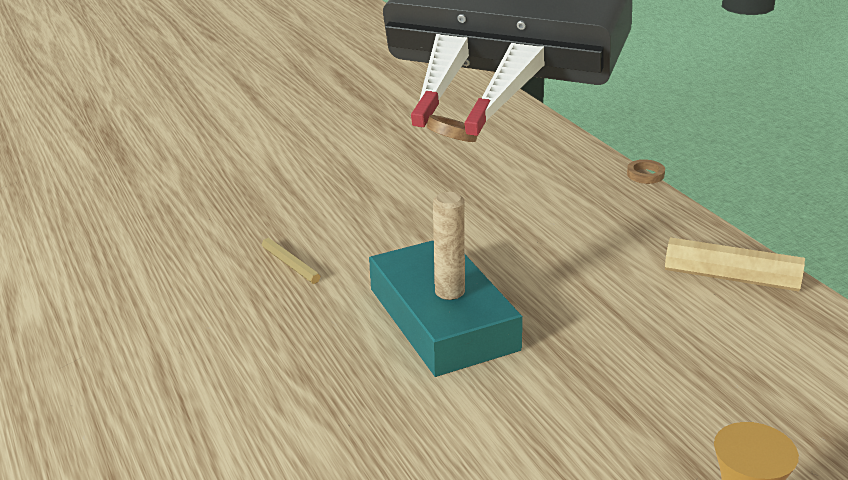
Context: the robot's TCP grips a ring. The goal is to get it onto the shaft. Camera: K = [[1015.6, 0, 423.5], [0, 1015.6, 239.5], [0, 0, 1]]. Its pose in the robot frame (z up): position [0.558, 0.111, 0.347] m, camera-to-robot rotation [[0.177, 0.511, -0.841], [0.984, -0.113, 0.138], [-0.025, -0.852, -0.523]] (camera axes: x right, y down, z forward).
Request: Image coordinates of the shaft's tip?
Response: [448, 197]
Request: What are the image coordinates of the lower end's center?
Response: [451, 134]
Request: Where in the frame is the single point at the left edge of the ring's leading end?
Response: [426, 126]
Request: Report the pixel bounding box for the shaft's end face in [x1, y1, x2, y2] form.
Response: [436, 191, 460, 203]
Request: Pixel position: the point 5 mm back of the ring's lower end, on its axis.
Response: [453, 124]
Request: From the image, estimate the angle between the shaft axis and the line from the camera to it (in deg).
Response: 60.8 degrees
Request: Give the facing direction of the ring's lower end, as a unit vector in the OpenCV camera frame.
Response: [-0.28, 0.93, 0.25]
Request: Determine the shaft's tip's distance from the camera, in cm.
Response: 53.4 cm
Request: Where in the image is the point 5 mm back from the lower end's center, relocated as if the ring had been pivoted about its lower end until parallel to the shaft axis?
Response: [451, 125]
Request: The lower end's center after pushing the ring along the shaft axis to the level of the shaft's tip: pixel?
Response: [451, 192]
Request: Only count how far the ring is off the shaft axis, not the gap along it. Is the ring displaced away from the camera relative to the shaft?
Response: Yes
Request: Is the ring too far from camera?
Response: Yes
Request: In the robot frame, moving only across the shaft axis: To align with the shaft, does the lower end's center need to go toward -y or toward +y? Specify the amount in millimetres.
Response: -y, 2.7 mm
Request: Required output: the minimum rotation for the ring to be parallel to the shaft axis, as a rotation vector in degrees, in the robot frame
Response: [20, 13, 0]
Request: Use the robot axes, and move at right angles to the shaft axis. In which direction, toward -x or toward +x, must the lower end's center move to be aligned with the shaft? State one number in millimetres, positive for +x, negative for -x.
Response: 4.9
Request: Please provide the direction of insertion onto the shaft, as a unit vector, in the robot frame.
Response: [0.00, 0.00, -1.00]
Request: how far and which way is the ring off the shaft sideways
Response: 1.8 mm right
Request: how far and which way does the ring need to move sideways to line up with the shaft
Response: 1.8 mm left
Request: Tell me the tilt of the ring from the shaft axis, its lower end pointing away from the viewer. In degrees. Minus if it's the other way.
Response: -17.0
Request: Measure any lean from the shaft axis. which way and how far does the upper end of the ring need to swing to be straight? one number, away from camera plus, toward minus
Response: -17.0°
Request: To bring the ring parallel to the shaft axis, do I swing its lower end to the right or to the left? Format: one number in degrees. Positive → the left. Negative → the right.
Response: -17.3
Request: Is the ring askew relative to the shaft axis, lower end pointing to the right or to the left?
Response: Left
